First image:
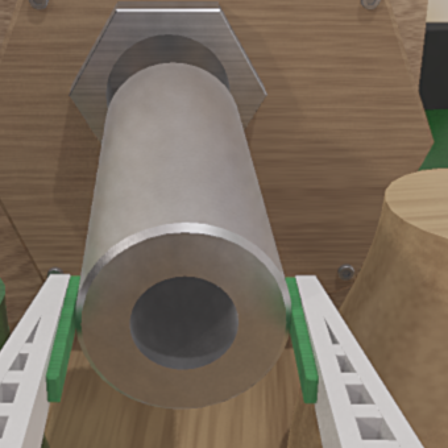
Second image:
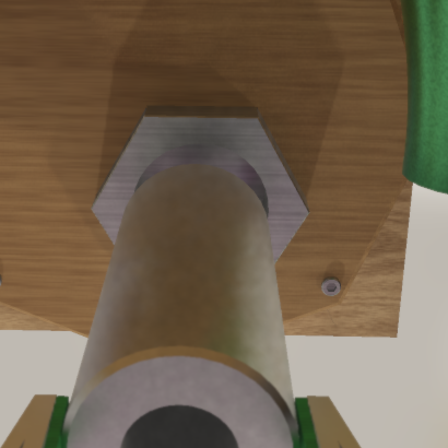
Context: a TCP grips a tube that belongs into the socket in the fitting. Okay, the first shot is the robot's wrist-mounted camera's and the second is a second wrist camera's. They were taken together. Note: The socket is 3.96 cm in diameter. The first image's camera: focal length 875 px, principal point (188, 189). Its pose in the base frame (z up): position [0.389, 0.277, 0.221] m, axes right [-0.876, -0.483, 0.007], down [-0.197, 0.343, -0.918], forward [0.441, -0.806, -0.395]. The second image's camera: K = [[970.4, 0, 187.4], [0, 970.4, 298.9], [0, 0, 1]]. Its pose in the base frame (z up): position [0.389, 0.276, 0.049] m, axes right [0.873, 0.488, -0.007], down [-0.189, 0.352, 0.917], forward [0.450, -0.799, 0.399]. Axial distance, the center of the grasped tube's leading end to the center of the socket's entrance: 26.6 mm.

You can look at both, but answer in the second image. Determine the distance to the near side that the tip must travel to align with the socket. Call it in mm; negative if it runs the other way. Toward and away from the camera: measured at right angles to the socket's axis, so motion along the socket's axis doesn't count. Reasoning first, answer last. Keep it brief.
The second image: tip at (194, 236), socket at (200, 210)
The first image: tip at (172, 128), socket at (168, 95)
Let g be the gap along the axis, d the offset away from the second image's camera, and s the offset to the right in the second image
s ≈ -1.0 mm
In the second image it looks 6.8 mm out along the axis: 0.31 g + 0.95 d + 0.01 s = 6.8
In the first image it looks 9.5 mm out along the axis: 0.3 g - 0.95 d - 0.09 s = 9.5
Solving: g = 26.6 mm, d = -1.5 mm
Answer: -1.5
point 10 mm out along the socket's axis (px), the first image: (168, 105)
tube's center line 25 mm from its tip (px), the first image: (174, 159)
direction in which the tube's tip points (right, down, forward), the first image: [-0.04, -0.40, 0.92]
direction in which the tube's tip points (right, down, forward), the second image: [0.03, -0.40, 0.92]
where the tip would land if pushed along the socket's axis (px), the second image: (196, 205)
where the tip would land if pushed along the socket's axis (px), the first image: (171, 100)
